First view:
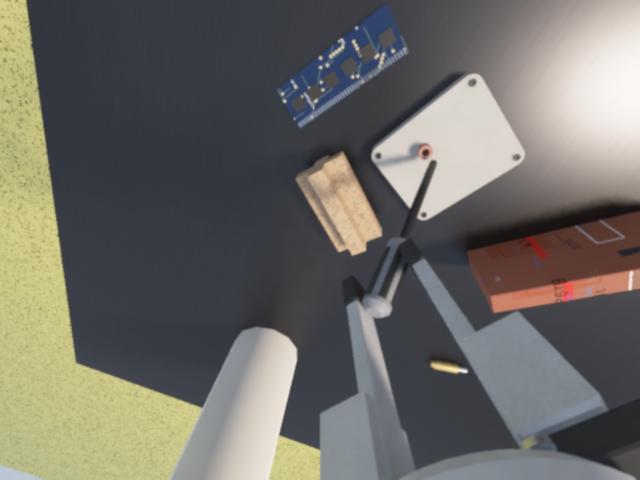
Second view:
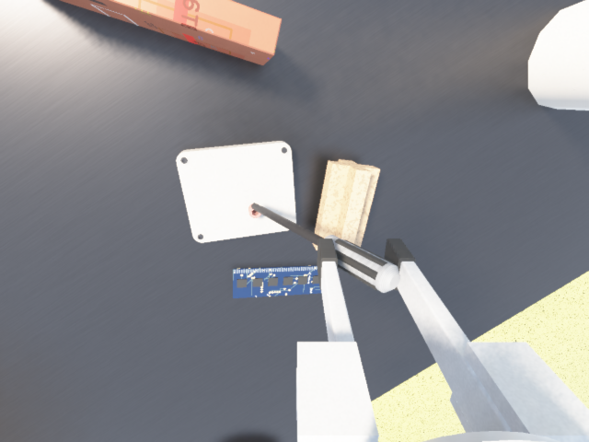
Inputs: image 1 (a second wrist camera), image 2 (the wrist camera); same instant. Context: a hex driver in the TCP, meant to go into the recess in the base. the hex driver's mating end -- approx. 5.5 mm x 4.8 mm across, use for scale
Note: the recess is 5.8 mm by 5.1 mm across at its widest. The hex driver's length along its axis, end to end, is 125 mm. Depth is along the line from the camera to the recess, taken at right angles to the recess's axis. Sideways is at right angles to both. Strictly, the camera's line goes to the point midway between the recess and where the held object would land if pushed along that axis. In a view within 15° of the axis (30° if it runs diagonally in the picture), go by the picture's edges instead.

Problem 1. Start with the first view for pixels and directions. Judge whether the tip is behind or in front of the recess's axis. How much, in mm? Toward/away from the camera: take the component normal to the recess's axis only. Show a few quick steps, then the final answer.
The first view: tip at [433, 162], recess at [425, 152]
The second view: tip at [254, 205], recess at [255, 212]
Let g be the gap along the axis, d the offset away from the first view's camera, and s the offset to the right in the first view
s ≈ 0.9 mm
In the first view it looks 8.5 mm out along the axis: 0.3 g + 0.95 d - 0.01 s = 8.5
In the second view it looks -4.9 mm out along the axis: 0.36 g - 0.92 d - 0.12 s = -4.9
Solving: g = 5.3 mm, d = 7.3 mm
So: behind, 7.3 mm
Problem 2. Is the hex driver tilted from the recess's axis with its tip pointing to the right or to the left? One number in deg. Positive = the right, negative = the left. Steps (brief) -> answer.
Tip at [433, 162]
50 mm back along its center line: [415, 207]
If it were straight, that would be at [450, 189]
The difference has a component of 39.1 px to the left
At about 1.92 px/mm, that's 39.1 / 1.92 = 20.4 mm
Its rear end leans asin(20.4 / 50) = 24° that way, so its tip points to the right
So: 24
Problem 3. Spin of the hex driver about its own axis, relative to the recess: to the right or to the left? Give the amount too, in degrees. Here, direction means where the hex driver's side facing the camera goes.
Can't tell exactly from this view: somewhere between 5 deg left and 26 deg right. A closer look or another angle would help.
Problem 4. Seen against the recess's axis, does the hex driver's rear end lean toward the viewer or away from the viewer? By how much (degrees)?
away, 1 deg
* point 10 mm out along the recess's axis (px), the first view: [428, 156]
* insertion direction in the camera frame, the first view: [0.15, -0.51, 0.85]
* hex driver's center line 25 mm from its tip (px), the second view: [271, 215]
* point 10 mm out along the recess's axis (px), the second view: [256, 217]
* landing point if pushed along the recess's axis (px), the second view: [253, 203]
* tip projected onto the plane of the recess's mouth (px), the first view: [432, 160]
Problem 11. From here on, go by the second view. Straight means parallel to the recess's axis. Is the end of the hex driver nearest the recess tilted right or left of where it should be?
left
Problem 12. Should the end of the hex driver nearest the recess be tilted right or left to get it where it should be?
right
